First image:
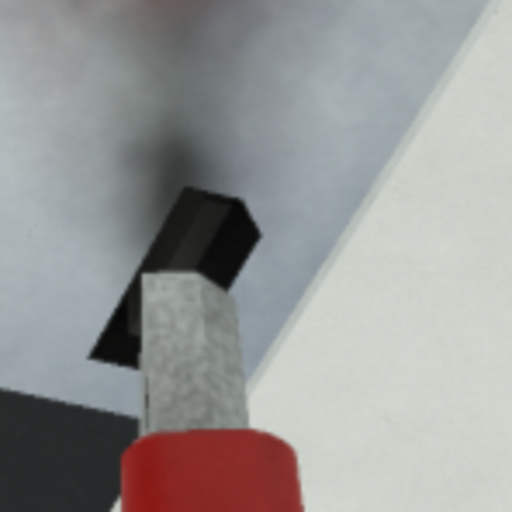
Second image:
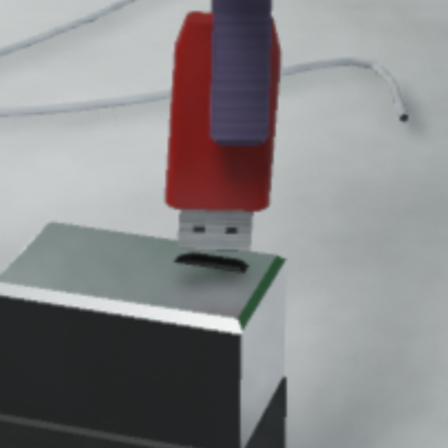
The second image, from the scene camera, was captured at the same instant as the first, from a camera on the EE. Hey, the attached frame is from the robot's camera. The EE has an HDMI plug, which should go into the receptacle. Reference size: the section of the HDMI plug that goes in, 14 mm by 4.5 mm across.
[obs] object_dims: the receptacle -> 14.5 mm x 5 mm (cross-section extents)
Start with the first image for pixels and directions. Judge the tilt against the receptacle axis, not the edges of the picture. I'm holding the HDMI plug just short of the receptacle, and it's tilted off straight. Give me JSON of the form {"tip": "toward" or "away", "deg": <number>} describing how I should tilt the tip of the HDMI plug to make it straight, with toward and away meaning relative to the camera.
{"tip": "away", "deg": 3}
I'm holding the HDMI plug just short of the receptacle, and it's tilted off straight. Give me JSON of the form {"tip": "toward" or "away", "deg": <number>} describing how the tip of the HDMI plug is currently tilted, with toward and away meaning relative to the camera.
{"tip": "toward", "deg": 3}
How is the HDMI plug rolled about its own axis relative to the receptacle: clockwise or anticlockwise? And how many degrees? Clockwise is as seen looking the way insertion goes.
Anticlockwise, 20°
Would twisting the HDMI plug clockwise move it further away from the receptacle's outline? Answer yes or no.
No
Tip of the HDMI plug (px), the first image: (186, 352)
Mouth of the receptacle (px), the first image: (180, 285)
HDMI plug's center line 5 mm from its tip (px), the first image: (195, 454)
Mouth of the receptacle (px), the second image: (212, 261)
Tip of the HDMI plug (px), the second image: (213, 244)
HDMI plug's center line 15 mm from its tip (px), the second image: (219, 173)
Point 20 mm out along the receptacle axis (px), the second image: (213, 166)
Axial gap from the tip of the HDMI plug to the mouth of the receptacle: 3.6 mm
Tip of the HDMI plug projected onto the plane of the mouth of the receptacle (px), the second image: (213, 261)
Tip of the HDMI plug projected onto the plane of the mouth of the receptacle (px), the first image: (180, 287)
